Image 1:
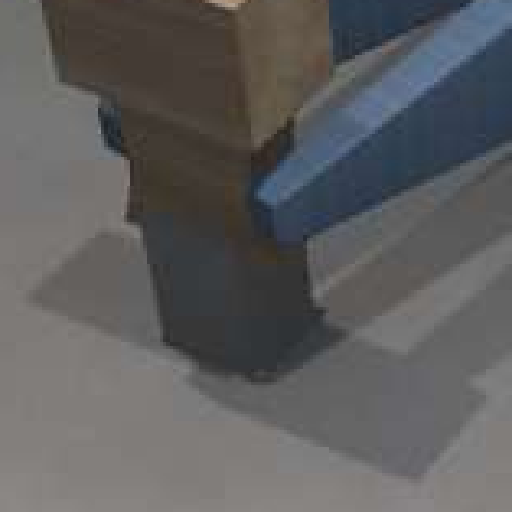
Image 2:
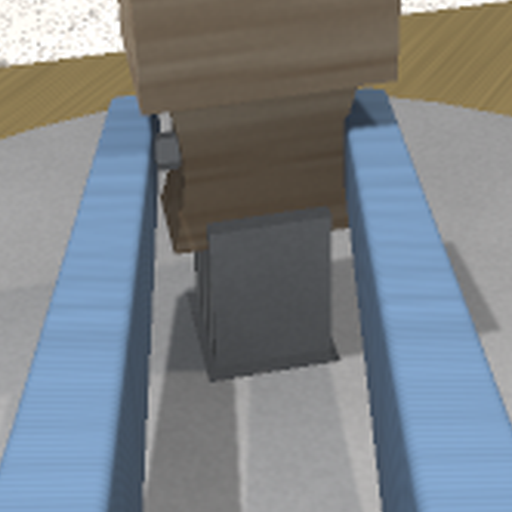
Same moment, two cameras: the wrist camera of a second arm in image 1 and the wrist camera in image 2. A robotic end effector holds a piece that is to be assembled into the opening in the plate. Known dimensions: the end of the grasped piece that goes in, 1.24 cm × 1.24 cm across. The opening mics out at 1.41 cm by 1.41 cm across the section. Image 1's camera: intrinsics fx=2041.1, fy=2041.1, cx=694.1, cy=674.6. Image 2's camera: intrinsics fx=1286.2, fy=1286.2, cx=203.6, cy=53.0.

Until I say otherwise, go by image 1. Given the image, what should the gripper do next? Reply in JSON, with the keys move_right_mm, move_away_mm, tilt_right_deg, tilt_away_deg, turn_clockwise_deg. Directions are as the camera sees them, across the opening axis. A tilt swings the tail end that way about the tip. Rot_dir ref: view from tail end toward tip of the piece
{"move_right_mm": 0.6, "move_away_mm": 0.4, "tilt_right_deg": 0, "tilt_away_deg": 0, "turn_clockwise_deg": 0}

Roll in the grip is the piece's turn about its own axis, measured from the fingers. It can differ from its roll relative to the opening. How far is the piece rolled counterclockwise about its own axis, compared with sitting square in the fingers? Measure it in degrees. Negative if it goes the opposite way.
10.9
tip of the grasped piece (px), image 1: [240, 327]
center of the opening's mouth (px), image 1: [245, 326]
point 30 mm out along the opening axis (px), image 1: [209, 107]
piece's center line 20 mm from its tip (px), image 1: [216, 187]
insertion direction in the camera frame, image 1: [-0.04, 0.63, 0.77]
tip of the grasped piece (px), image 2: [261, 320]
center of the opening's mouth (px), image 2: [261, 325]
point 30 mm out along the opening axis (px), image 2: [254, 95]
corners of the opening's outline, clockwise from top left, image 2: [186, 293], [308, 274], [341, 360], [209, 382]
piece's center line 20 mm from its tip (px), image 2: [257, 172]
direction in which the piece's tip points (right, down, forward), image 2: [0.04, 0.86, 0.51]
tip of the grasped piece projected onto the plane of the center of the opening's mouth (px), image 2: [261, 321]
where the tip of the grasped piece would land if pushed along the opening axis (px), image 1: [240, 328]

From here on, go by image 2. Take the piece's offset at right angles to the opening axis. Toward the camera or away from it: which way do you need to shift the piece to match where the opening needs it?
Toward
